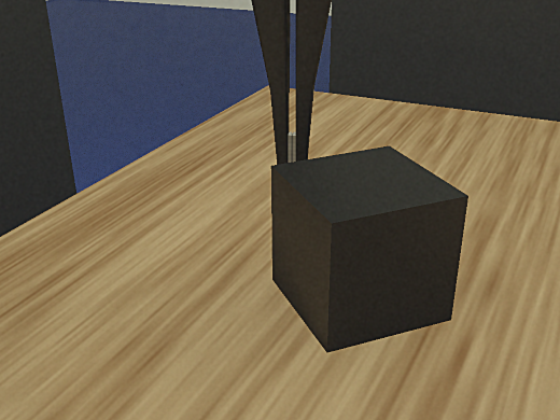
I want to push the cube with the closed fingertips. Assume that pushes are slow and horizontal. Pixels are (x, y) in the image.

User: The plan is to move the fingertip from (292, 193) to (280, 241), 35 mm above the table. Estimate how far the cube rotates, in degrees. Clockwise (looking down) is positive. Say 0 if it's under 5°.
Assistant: -33
